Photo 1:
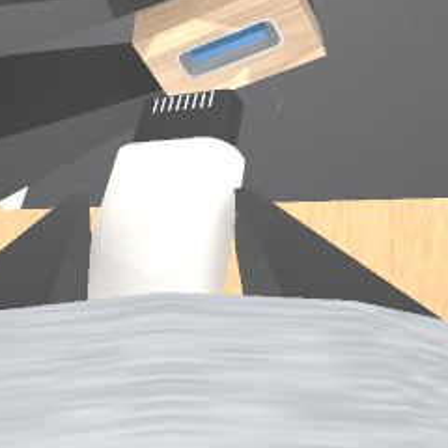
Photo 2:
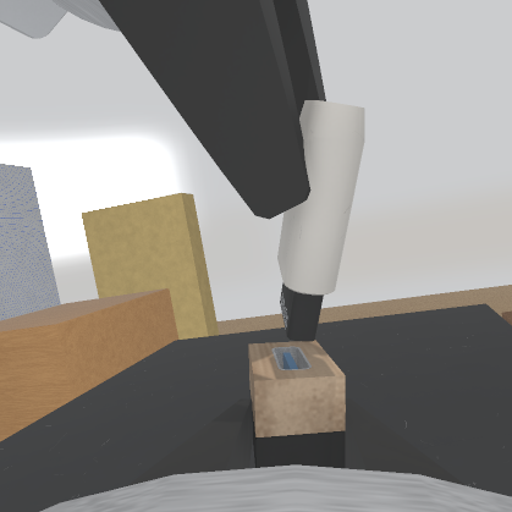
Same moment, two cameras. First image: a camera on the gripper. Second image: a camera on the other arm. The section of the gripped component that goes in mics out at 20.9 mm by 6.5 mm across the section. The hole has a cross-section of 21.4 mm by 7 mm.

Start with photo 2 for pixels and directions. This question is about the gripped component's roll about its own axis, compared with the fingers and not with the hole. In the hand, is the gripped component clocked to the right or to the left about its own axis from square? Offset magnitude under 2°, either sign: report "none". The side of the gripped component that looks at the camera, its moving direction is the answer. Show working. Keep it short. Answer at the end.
Across its tip, its midline runs from (282, 318) to (309, 321)
Square in the fingers, that would run from (283, 316) to (308, 323)
So it's rolled about 29° to the right
Final answer: right
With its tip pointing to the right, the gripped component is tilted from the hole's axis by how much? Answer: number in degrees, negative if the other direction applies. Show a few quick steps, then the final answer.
Tip at (296, 319)
30 mm back along its center line: (316, 197)
If it were straight, that would be at (293, 194)
The difference has a component of 21.8 px to the right
At about 4.39 px/mm, that's 21.8 / 4.39 = 5.0 mm
Its tail end leans asin(5.0 / 30) = 10° that way, so its tip points to the left
Final answer: -10
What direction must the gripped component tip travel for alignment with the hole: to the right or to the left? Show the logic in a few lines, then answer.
Tip at (296, 319), hole at (290, 357)
Gap along the axis ≈ 11.6 mm
Pushed straight in, it lands at (296, 366)
Its miss has a component of 6.5 px to the right
Scale that way ≈ 3.93 px/mm
Offset = 6.5 / 3.93 = 1.7 mm
Final answer: left
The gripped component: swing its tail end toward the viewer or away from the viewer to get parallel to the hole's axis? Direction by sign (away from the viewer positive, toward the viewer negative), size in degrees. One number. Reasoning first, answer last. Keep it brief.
If it were straight, the gripped component would be seen about 79° from end-on
It's seen about 64° from end-on
Its tail end leans 79 - 64 = 15° toward the viewer, so its tip points away from the viewer
Final answer: 15
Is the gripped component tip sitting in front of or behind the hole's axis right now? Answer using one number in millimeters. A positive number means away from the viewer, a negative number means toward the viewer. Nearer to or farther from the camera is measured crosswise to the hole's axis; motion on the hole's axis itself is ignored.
-8.6
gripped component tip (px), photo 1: (192, 102)
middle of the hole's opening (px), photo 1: (229, 49)
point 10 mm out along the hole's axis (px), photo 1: (231, 80)
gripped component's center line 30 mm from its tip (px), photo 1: (157, 248)
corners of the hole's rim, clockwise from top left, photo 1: (175, 55), (269, 18), (283, 43), (190, 78)
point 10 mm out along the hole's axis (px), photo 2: (289, 320)
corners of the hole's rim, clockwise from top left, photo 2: (273, 348), (297, 347), (310, 368), (281, 370)
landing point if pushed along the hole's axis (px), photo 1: (192, 65)
